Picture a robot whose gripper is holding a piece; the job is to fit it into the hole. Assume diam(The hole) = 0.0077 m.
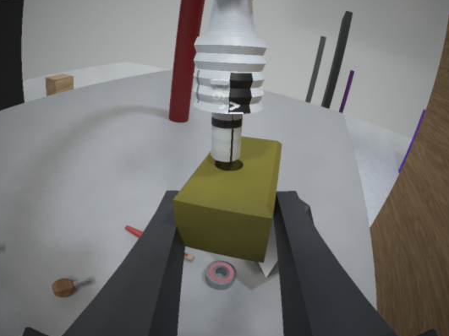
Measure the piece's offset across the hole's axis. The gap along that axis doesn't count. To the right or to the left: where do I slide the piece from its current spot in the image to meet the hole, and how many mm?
To the right, 1.0 mm
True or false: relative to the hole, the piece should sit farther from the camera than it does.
True
